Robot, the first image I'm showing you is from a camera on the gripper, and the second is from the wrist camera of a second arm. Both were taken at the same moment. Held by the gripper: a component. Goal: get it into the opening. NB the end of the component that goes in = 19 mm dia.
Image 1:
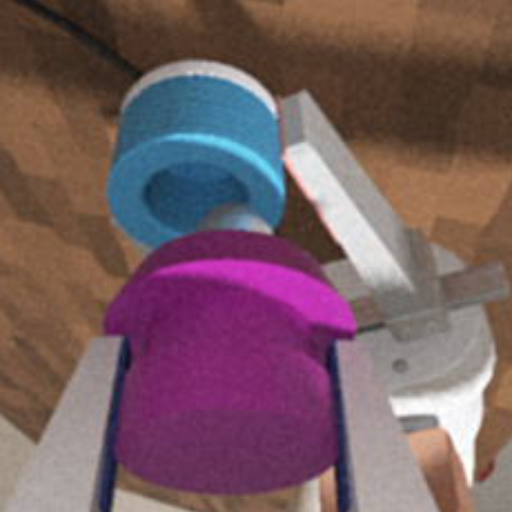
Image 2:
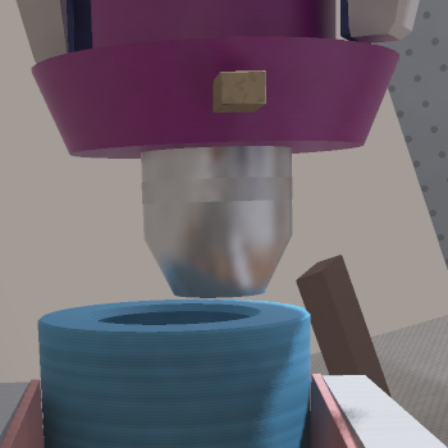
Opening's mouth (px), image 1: (196, 204)
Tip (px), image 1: (233, 222)
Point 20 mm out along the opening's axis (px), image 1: (190, 281)
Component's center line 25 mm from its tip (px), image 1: (230, 323)
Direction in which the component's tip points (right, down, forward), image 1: [-0.01, -0.79, 0.62]
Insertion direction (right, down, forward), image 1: [-0.02, -0.79, 0.62]
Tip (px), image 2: (219, 293)
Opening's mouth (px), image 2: (173, 313)
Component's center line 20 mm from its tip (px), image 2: (215, 134)
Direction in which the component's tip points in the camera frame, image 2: [0.03, 0.98, 0.18]
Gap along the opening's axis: 3 mm
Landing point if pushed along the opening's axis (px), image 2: (219, 316)
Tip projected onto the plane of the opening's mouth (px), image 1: (233, 211)
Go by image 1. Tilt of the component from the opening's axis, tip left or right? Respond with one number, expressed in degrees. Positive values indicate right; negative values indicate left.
0.2
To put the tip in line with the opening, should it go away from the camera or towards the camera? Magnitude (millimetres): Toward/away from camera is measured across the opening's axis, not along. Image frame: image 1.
2 mm towards
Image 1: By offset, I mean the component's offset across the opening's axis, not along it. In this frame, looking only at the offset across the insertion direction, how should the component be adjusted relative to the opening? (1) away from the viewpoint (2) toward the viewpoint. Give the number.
2
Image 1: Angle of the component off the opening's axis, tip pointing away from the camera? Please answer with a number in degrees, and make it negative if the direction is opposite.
0.0
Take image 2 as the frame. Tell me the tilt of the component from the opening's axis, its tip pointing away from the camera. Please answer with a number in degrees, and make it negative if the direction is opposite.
-0.1
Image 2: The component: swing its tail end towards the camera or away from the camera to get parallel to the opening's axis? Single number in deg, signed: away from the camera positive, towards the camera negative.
-0.1
